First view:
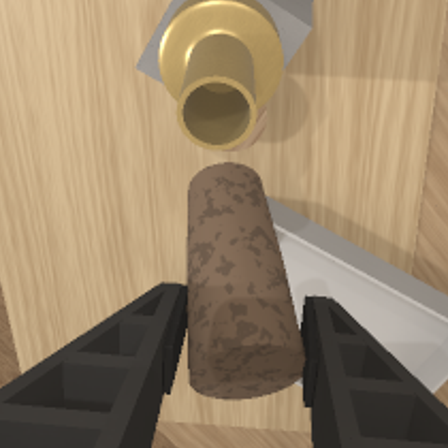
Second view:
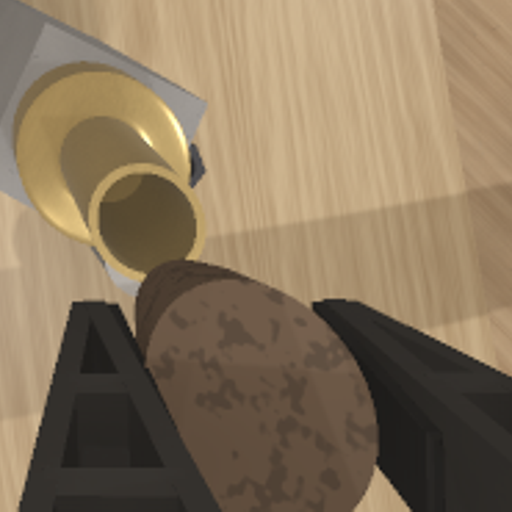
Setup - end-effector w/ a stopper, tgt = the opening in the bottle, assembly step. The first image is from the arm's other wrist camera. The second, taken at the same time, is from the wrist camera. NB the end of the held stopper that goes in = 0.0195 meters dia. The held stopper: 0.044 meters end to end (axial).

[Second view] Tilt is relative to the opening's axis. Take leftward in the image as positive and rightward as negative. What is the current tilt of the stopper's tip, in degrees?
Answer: -8°
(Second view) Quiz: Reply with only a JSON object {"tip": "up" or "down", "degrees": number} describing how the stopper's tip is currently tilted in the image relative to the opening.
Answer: {"tip": "down", "degrees": 16}
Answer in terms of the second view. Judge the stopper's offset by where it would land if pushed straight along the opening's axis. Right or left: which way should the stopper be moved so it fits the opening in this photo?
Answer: right
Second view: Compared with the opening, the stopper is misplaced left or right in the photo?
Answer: Left
